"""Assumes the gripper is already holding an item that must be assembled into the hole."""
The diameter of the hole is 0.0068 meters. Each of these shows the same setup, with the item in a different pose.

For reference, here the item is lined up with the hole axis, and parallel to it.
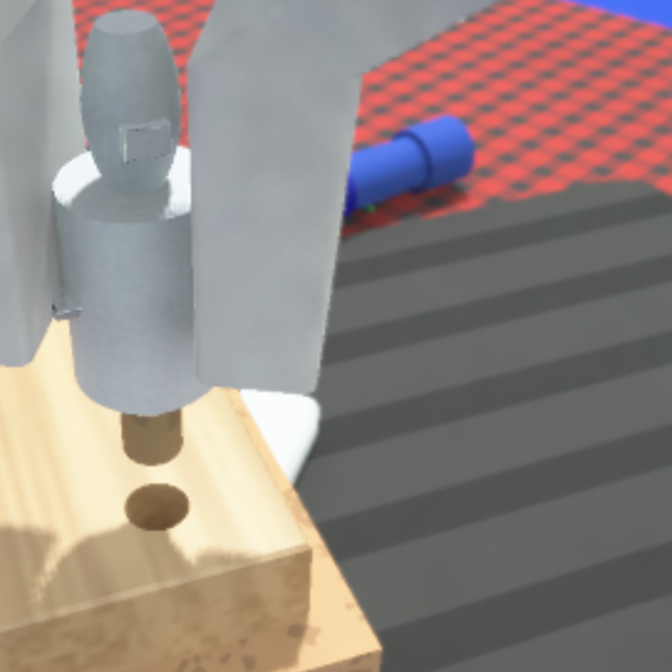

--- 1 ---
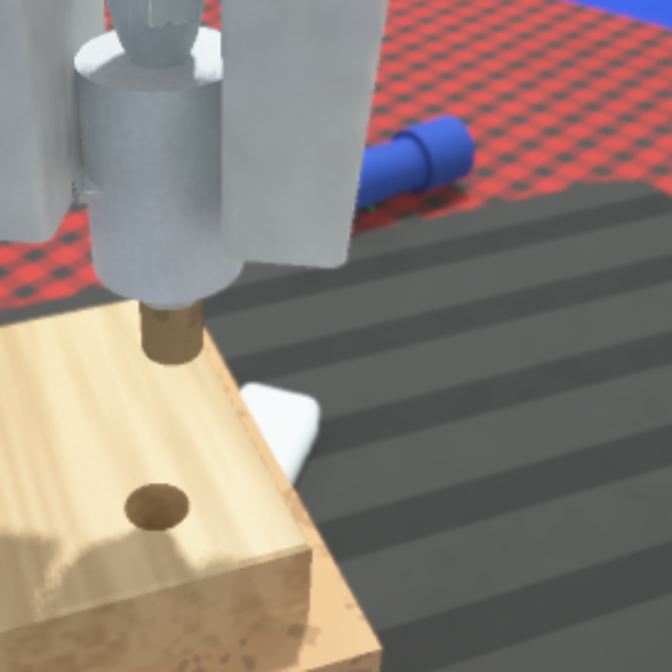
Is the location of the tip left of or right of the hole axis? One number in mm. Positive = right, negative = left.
+2.4
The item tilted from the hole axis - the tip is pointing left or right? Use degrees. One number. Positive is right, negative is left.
0
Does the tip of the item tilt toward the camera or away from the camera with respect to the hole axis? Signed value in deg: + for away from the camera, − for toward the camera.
0
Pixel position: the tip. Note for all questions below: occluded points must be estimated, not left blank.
(172, 347)
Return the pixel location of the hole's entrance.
(156, 506)
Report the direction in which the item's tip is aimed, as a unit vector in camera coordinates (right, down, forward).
[0.03, 0.81, 0.58]

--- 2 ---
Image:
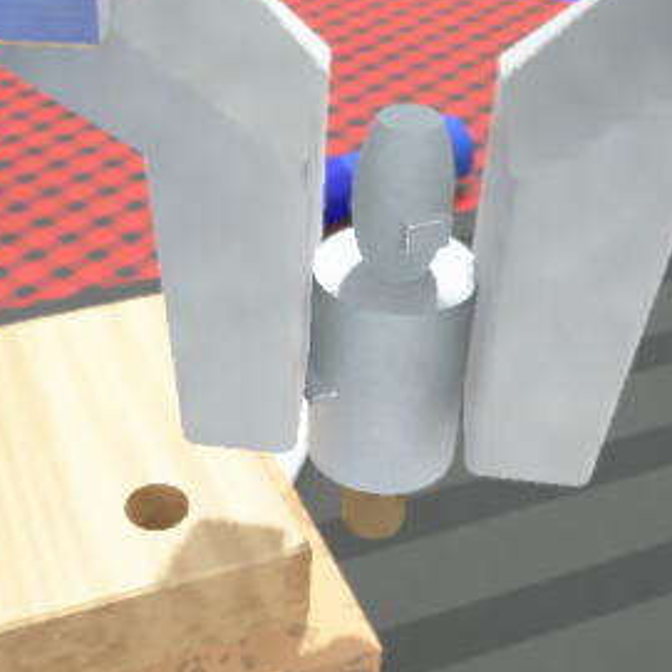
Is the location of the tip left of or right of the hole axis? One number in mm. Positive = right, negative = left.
+21.5
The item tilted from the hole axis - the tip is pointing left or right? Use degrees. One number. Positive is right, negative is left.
0
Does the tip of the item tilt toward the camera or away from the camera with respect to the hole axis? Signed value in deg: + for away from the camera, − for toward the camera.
0
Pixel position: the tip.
(371, 517)
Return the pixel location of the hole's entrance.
(156, 506)
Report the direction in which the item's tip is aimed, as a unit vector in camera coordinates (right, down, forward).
[0.03, 0.81, 0.58]

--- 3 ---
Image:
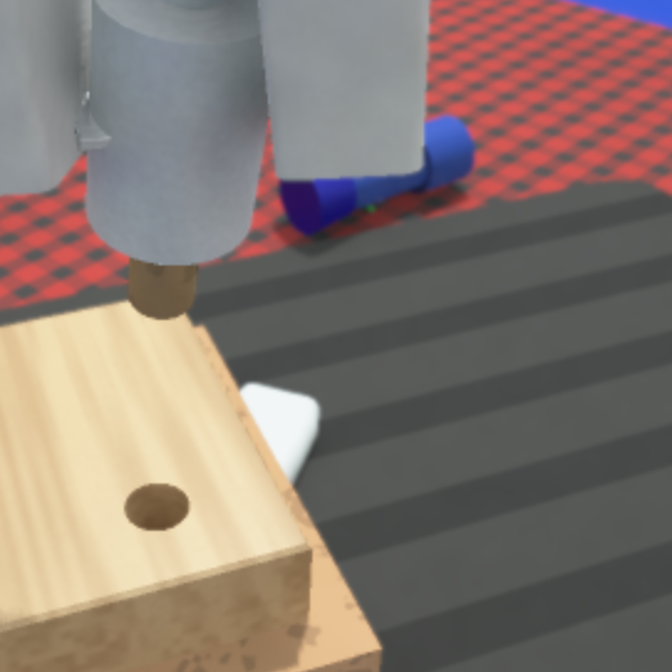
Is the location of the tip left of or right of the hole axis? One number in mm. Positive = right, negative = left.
+1.5
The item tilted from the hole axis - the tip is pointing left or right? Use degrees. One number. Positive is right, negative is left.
-6
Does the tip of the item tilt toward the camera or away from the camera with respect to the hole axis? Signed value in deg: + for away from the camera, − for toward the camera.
+9
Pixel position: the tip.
(160, 297)
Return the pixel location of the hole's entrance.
(156, 506)
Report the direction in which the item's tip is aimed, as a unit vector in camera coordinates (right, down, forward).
[-0.08, 0.71, 0.70]

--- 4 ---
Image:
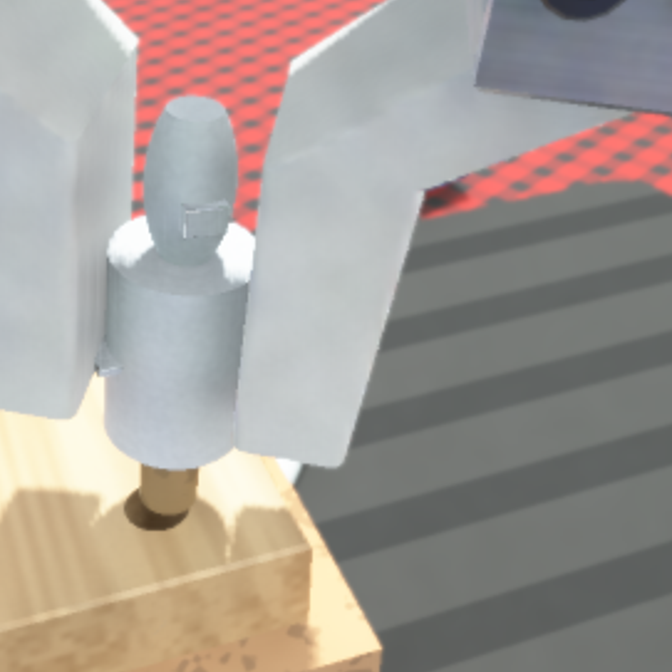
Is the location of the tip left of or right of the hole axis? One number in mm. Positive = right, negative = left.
+1.2
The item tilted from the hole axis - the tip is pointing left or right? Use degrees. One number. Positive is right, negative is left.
-5
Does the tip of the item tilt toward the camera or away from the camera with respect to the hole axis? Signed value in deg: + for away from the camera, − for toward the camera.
0
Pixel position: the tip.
(167, 494)
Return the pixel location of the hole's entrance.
(156, 506)
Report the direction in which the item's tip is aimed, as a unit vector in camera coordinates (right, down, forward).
[-0.06, 0.82, 0.57]

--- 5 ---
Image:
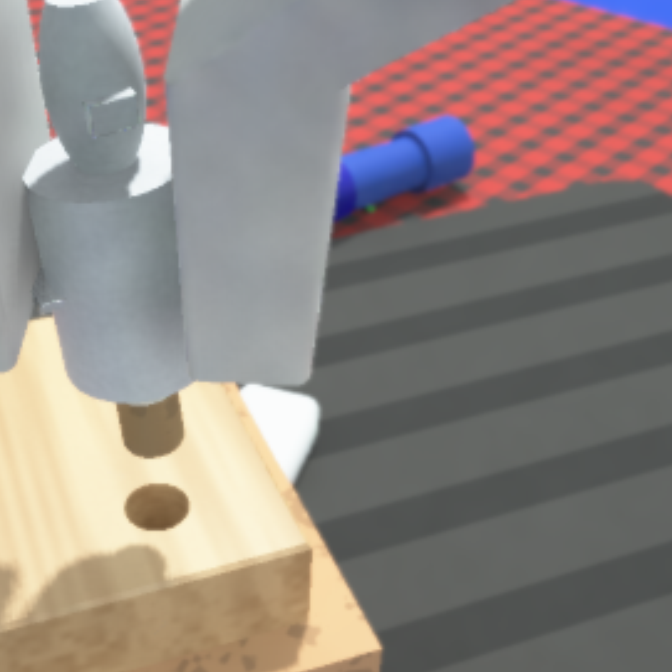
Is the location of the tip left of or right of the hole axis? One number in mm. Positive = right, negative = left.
+0.1
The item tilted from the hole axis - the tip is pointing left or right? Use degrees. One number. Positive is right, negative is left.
+5
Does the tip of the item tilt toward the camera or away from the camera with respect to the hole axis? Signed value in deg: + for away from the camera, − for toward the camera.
-1
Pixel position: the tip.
(154, 438)
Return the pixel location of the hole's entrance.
(156, 506)
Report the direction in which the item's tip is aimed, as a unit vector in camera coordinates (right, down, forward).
[0.11, 0.82, 0.56]

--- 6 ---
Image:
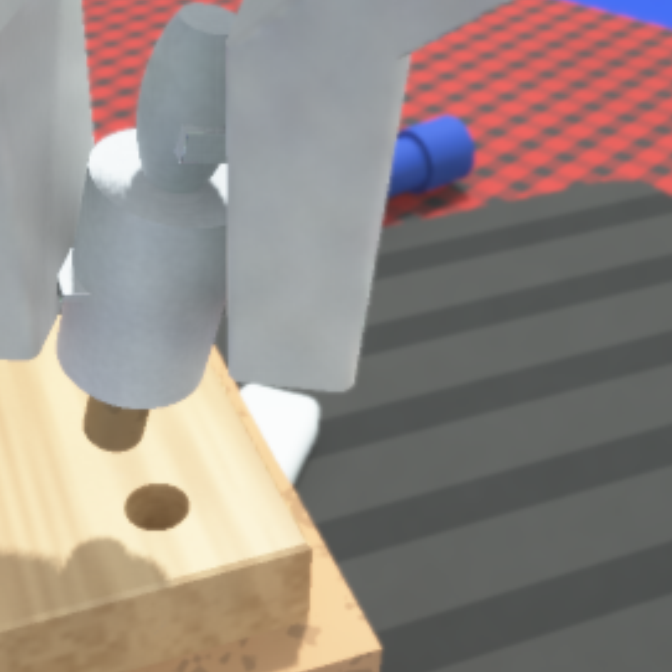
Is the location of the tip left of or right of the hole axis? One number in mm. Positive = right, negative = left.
-3.8
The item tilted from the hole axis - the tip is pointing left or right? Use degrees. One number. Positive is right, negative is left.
-13
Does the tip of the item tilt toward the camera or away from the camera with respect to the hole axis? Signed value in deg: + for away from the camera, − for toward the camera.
+6
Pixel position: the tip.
(112, 430)
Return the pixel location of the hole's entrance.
(156, 506)
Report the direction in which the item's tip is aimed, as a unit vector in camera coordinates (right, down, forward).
[-0.20, 0.75, 0.63]

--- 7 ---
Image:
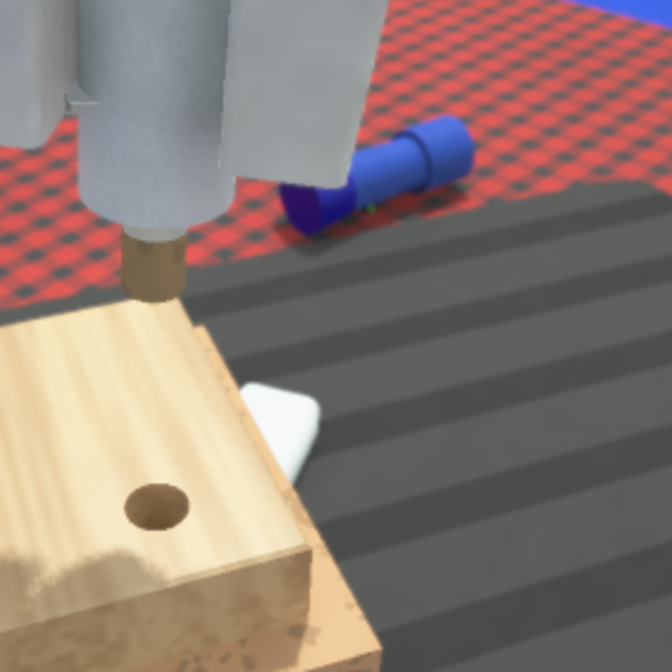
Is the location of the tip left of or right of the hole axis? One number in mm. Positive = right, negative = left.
+0.9
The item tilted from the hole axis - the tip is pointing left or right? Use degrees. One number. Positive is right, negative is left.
-5
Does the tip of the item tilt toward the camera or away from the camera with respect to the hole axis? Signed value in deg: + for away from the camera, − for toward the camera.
-2
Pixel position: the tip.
(152, 286)
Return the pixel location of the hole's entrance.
(156, 506)
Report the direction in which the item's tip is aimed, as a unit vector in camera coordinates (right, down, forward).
[-0.05, 0.83, 0.55]
